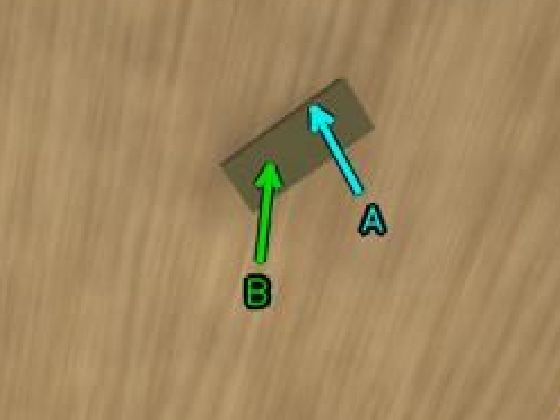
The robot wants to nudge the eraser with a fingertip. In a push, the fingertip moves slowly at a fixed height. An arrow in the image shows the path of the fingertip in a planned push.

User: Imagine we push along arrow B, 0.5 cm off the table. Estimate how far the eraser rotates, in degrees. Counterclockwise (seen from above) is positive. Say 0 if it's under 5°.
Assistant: -25
